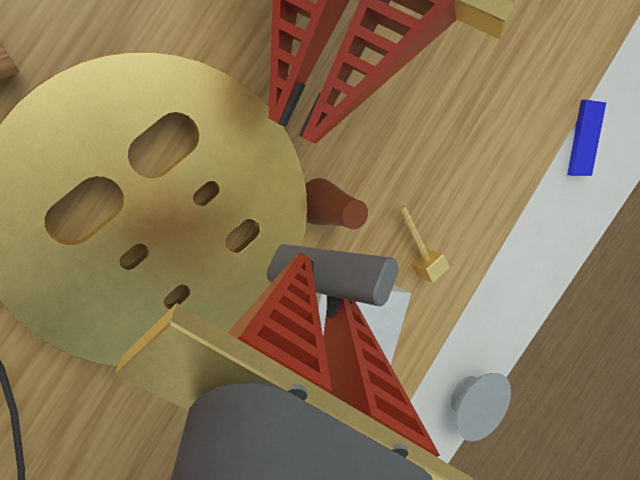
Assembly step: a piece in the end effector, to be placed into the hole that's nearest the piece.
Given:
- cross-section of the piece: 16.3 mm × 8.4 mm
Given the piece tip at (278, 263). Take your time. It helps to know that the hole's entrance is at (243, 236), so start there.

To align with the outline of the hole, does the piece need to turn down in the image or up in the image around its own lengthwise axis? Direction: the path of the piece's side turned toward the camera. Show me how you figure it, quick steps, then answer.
Across its tip, its midline runs from (270, 280) to (285, 246)
Matched to the hole, that would run from (267, 278) to (288, 249)
So it's rolled about 14° down in the image
=> Up
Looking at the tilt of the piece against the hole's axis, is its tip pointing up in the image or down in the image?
Down
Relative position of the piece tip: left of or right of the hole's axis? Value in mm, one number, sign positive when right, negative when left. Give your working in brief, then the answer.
Tip at (278, 263), hole at (243, 236)
Gap along the axis ≈ 41.1 mm
Pushed straight in, it lands at (242, 238)
Its miss has a component of 1.2 px left
Scale that way ≈ 2.08 px/mm
Offset = 1.2 / 2.08 = 0.6 mm
=> -0.6
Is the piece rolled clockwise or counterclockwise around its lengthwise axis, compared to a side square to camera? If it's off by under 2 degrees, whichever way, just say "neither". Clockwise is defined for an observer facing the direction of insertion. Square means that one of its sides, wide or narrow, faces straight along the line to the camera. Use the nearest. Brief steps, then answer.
Across its tip, its midline runs from (270, 280) to (285, 246)
Square to the camera, that would run from (274, 282) to (281, 244)
So it's rolled about 20° clockwise
=> Clockwise
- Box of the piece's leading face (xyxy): [267, 245, 288, 281]
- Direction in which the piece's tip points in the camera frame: [-0.72, -0.08, 0.69]
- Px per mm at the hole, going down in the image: 2.1
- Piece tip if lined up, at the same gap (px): (279, 260)
